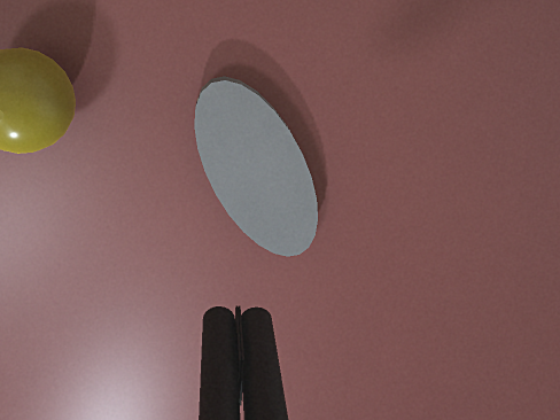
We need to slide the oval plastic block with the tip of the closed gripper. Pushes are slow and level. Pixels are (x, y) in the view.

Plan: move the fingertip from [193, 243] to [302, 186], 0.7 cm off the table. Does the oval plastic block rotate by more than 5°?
Yes
